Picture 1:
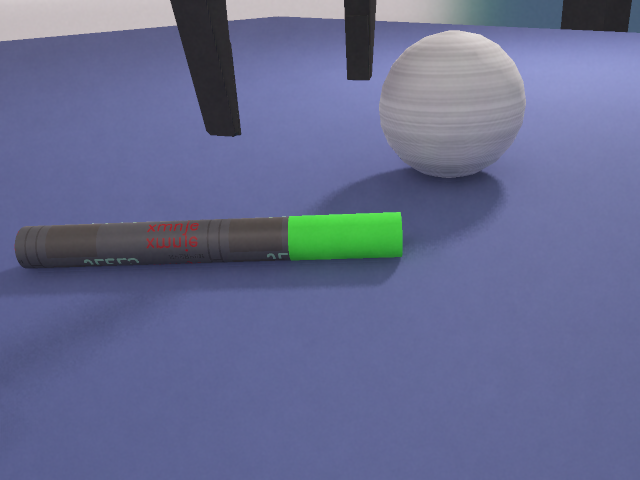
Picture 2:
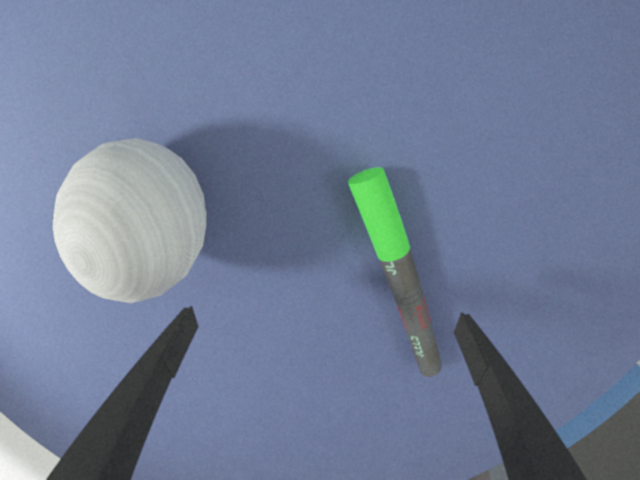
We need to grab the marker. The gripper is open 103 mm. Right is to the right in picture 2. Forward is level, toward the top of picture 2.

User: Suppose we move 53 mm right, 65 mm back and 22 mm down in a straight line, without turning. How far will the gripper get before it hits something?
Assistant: All the way
